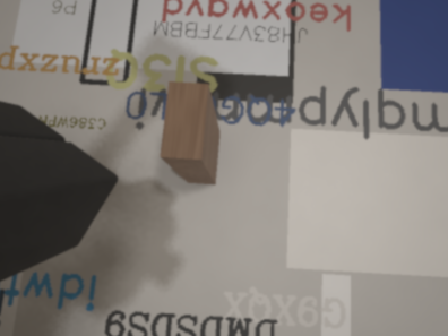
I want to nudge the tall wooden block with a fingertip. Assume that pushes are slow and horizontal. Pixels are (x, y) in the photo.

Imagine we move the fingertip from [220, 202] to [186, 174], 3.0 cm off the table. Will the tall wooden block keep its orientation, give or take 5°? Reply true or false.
false
